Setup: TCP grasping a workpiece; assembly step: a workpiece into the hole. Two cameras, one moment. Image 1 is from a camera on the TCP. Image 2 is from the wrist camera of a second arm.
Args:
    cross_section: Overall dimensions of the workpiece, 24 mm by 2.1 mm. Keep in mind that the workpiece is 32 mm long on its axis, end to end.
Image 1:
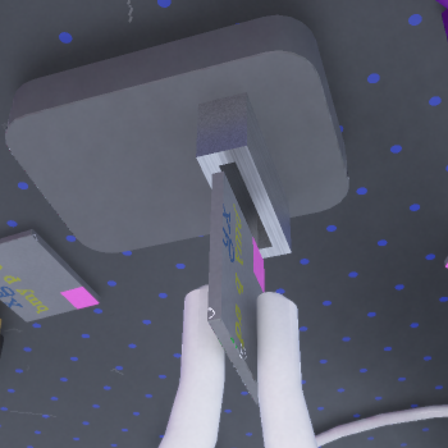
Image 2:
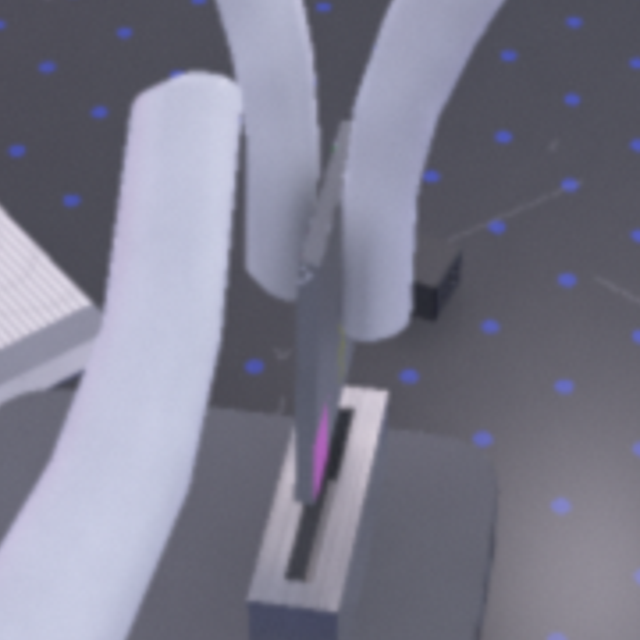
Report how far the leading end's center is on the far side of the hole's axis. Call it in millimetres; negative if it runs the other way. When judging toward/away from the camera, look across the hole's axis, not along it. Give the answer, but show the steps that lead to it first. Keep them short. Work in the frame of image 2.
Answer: Image 2: leading end at [324, 425], hole at [321, 490]
Image 1: leading end at [239, 219], hole at [247, 208]
Let g be the gap along the axis, d the offset away from image 2's camera, and s the offset to the right in image 2
s ≈ 0.5 mm
In image 2 it looks 6.9 mm out along the axis: 0.66 g + 0.76 d = 6.9
In image 1 it looks 1.9 mm out along the axis: 0.75 g - 0.58 d - 0.31 s = 1.9
Solving: g = 5.8 mm, d = 4.0 mm
Answer: +4.0
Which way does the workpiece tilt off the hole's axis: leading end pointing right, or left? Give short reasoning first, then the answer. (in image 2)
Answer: Leading end at [324, 425]
30 mm back along its center line: [331, 204]
If it were straight, that would be at [321, 216]
The difference has a component of 10.3 px right
At about 10.15 px/mm, that's 10.3 / 10.15 = 1.0 mm
Its tail end leans asin(1.0 / 30) = 2° that way, so its leading end points left
Answer: left
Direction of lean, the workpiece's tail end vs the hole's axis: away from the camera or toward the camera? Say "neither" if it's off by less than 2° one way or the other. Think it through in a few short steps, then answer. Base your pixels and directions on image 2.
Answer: If it were straight, the workpiece would be seen about 43° from end-on
It's seen about 46° from end-on
Its tail end leans 46 - 43 = 3° away from the camera, so its leading end points toward the camera
Answer: away
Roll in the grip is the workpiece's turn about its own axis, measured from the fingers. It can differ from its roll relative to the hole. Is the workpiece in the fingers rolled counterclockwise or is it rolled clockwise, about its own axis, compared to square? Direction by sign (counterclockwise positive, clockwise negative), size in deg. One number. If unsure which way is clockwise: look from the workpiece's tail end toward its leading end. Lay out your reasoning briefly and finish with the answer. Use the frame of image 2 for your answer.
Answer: Across its leading end, its midline runs from [315, 424] to [334, 426]
Square in the fingers, that would run from [317, 421] to [332, 429]
So it's rolled about 29° counterclockwise
Answer: +29
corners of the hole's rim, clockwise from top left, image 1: [218, 165], [235, 161], [272, 246], [257, 249]
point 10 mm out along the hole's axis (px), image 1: [247, 249]
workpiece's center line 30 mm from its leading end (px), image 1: [239, 354]
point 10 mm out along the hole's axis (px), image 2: [319, 427]
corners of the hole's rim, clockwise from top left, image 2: [328, 404], [355, 408], [313, 583], [283, 579]
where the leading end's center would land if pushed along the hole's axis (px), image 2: [325, 462]
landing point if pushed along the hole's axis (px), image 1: [239, 195]
